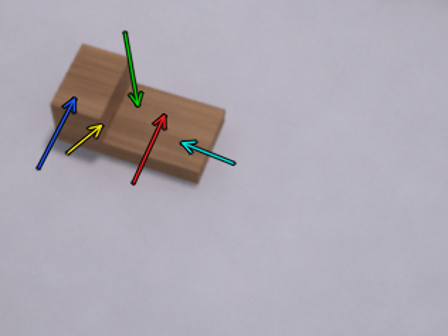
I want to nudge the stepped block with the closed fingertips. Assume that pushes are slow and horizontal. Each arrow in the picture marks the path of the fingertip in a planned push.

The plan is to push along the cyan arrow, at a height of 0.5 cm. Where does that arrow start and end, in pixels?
From (233, 163) to (182, 143)

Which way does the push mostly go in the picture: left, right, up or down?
left

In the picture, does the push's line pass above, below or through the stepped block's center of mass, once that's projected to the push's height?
Through it

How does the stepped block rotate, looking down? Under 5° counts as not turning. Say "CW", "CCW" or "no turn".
no turn
